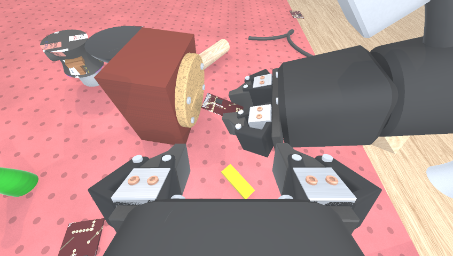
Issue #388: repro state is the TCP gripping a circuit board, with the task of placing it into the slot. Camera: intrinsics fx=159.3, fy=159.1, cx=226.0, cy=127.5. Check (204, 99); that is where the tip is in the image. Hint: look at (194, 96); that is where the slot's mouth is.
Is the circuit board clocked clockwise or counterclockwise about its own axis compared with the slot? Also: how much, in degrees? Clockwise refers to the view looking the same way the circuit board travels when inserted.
14° clockwise
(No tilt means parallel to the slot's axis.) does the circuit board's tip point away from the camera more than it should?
no
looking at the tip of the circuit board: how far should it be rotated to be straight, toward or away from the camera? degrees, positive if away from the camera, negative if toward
+8°
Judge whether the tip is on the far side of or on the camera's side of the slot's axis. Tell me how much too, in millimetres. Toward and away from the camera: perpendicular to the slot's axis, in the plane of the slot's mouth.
Unclear from this view: probably between 1.0 mm to the camera's side and 15.0 mm to the far side. A closer look or another angle would help.
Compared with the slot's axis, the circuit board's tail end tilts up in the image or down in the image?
Down
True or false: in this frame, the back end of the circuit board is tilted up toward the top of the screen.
False
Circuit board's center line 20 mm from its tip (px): (224, 107)
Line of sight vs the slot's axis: 76°
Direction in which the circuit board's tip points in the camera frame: [-0.93, -0.34, -0.14]
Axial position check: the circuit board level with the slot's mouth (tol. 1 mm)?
No
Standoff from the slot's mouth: 9.0 mm
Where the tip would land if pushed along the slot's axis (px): (195, 98)
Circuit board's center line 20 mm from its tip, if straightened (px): (225, 102)
